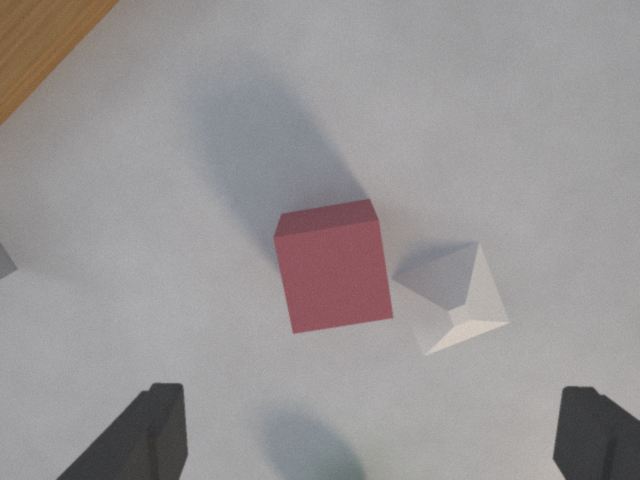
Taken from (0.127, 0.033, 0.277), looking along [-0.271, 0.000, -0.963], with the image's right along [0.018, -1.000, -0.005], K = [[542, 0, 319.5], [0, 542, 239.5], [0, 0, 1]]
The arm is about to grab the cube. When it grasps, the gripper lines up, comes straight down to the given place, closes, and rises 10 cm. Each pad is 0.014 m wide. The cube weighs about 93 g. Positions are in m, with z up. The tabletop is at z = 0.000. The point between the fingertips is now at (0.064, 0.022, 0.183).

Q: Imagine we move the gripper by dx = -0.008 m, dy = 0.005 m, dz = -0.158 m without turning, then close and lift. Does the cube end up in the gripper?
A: Yes.

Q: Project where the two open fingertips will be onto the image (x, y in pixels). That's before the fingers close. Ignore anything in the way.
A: (255, 240) and (407, 241)

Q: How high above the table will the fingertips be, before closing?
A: 0.025 m

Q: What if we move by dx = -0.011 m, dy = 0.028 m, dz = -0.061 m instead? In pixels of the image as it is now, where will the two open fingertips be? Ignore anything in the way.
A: (144, 332) and (378, 334)

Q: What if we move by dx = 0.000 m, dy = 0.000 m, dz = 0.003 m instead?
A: (182, 429) and (562, 432)

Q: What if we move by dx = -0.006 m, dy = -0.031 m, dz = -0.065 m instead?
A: (336, 318) and (567, 319)

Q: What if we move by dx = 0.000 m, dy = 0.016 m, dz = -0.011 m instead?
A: (123, 389) and (461, 392)

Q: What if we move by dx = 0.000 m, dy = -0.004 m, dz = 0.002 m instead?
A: (203, 425) and (579, 429)

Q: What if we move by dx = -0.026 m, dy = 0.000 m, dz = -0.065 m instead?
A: (238, 371) and (462, 372)
